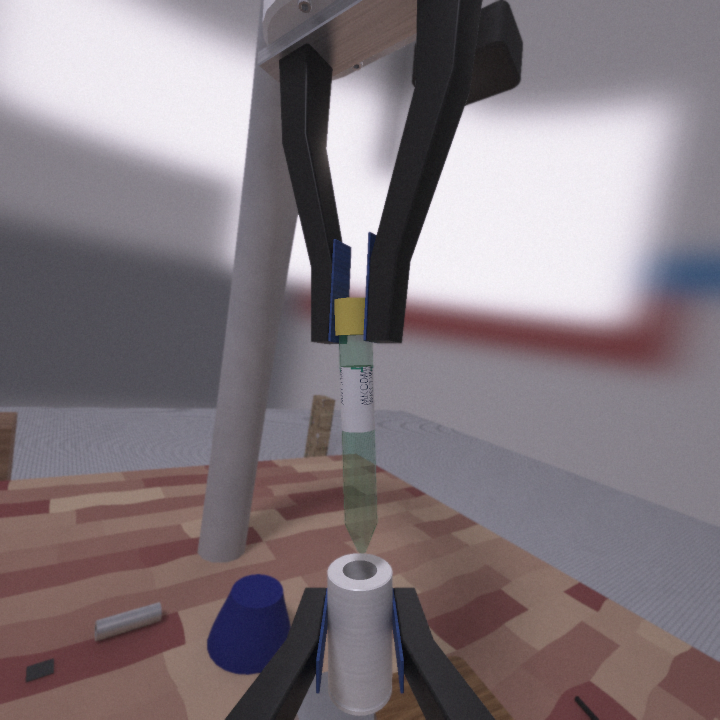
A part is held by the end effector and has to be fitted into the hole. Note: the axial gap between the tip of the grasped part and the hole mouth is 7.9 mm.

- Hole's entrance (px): (359, 569)
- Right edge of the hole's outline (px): (377, 569)
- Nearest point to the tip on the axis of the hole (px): (359, 548)
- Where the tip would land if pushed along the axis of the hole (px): (361, 573)
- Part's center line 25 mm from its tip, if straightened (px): (361, 480)
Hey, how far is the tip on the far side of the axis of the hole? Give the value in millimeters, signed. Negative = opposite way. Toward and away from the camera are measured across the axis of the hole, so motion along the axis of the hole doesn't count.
-2
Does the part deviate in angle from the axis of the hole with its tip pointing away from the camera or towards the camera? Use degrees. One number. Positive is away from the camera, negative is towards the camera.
+1
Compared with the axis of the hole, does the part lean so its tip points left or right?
Right
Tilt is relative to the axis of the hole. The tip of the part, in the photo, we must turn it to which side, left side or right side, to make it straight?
left
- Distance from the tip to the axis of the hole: 2 mm
